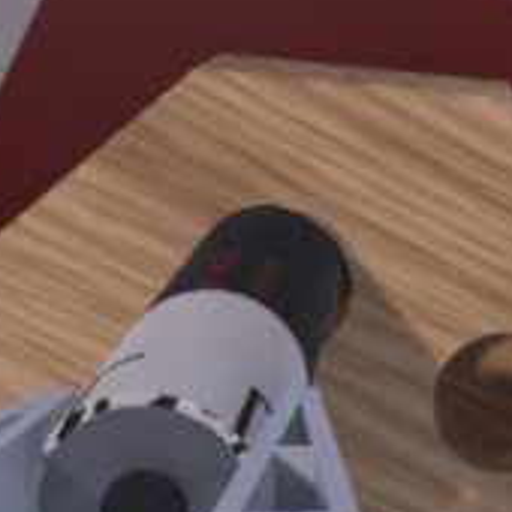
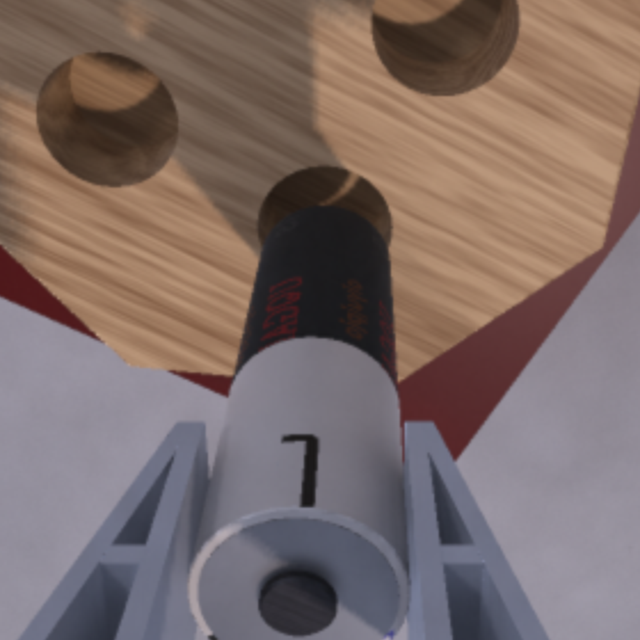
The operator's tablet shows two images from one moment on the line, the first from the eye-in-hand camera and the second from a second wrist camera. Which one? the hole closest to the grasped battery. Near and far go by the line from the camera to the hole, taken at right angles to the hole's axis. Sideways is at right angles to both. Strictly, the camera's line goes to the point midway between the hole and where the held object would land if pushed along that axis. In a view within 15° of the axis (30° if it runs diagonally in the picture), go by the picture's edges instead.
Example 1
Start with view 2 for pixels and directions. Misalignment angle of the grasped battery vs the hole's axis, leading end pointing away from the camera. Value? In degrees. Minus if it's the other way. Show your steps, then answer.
Leading end at (325, 264)
50 mm back along its center line: (309, 462)
If it were straight, that would be at (311, 468)
The difference has a component of 5.3 px nearer to the camera
At about 7.09 px/mm, that's 5.3 / 7.09 = 0.7 mm
Its rear end leans asin(0.7 / 50) = 1° that way, so its leading end points further from the camera
Final answer: +1
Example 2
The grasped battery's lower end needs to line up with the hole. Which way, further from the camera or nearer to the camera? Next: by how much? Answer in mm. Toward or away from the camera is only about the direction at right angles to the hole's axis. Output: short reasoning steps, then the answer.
View 2: leading end at (325, 264), hole at (325, 228)
View 1: leading end at (267, 275), hole at (276, 286)
Let g be the gap along the axis, d the offset away from view 2's camera, and s the offset to the right in view 2
s ≈ 0.5 mm
In view 2 it looks 5.7 mm out along the axis: 0.43 g + 0.9 d = 5.7
In view 1 it looks -0.7 mm out along the axis: 0.32 g - 0.87 d + 0.39 s = -0.7
Solving: g = 6.3 mm, d = 3.3 mm
Final answer: 3.3 mm nearer
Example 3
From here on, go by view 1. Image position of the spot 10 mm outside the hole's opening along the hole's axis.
(265, 306)
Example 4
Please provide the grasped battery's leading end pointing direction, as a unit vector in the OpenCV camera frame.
[-0.01, -0.18, 0.98]
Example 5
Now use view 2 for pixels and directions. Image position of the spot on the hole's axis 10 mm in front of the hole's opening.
(322, 256)
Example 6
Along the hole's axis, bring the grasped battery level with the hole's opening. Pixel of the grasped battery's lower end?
(326, 247)
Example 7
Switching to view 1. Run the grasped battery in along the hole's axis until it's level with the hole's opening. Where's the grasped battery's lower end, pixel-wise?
(274, 264)
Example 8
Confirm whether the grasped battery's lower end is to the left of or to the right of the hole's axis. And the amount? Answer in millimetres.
1.8 mm left
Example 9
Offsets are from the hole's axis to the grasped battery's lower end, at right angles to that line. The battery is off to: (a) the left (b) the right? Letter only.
a
